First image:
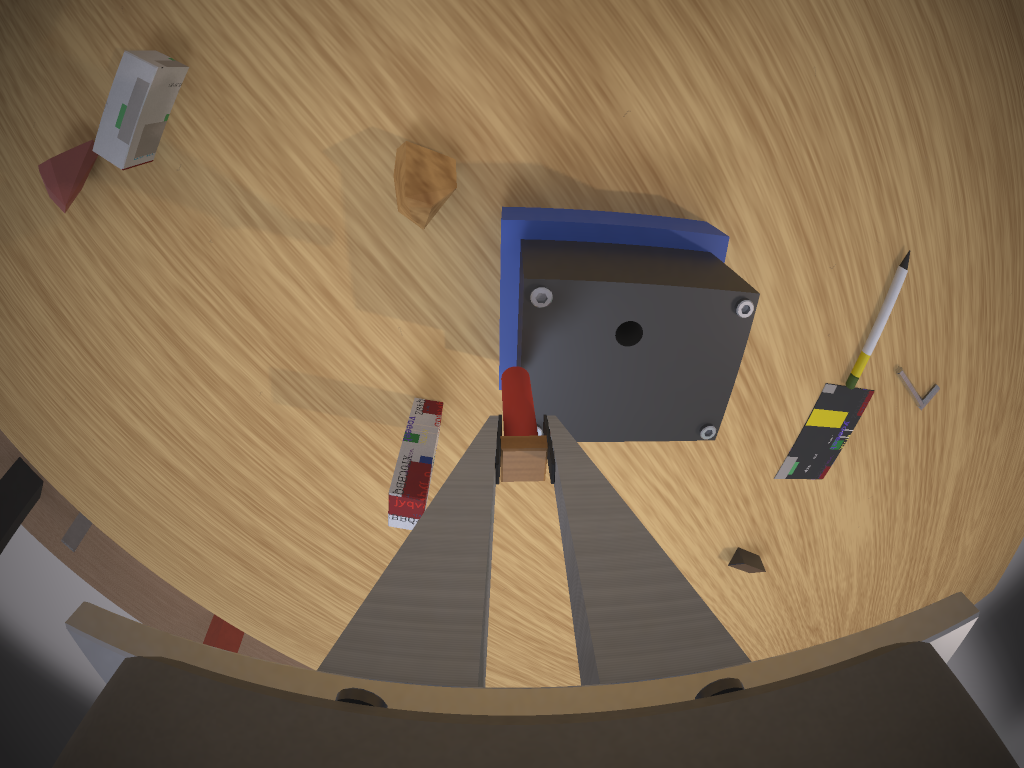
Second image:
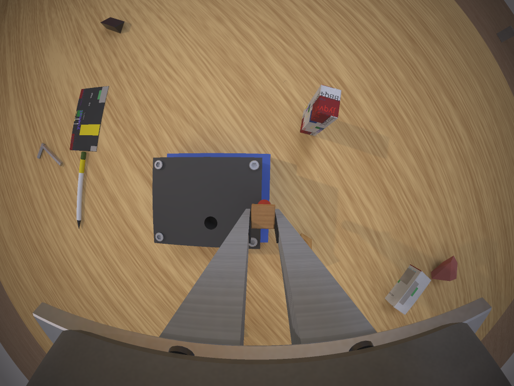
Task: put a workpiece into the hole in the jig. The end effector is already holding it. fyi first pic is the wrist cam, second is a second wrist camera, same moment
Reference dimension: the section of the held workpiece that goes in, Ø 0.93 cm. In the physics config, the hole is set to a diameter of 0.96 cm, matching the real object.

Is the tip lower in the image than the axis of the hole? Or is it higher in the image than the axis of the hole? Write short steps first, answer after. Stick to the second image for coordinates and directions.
Tip at x=264, y=206, hole at x=210, y=223
Gap along the axis ≈ 7.2 mm
Pushed straight in, it lands at x=263, y=205
Its miss has a component of 18.2 px toward the top of the picture
Scale that way ≈ 1.41 px/mm
Offset = 18.2 / 1.41 = 12.9 mm
Final answer: higher

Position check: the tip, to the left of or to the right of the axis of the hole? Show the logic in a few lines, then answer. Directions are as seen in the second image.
Tip at x=264, y=206, hole at x=210, y=223
Gap along the axis ≈ 7.2 mm
Pushed straight in, it lands at x=263, y=205
Its miss has a component of 53.7 px right
Scale that way ≈ 1.42 px/mm
Offset = 53.7 / 1.42 = 37.8 mm
Final answer: right

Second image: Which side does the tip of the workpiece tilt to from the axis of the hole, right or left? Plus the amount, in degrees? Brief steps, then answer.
Tip at x=264, y=206
30 mm back along its center line: x=263, y=213
If it were straight, that would be at x=265, y=213
The difference has a component of 2.2 px left
At about 1.87 px/mm, that's 2.2 / 1.87 = 1.2 mm
Its back end leans asin(1.2 / 30) = 2° that way, so its tip points right
Final answer: 2° right

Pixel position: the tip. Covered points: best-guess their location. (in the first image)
x=515, y=378

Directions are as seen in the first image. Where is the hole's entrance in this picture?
x=629, y=333

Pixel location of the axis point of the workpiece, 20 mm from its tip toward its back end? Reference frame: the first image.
x=519, y=415

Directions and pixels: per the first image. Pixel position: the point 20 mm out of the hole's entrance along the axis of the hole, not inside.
x=644, y=365

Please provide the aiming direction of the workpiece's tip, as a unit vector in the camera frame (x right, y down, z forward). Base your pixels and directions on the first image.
[-0.05, -0.54, 0.84]

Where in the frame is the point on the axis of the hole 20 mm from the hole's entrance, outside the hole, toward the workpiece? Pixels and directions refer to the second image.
x=204, y=228

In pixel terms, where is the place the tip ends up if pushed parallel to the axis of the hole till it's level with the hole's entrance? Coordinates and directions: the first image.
x=515, y=367
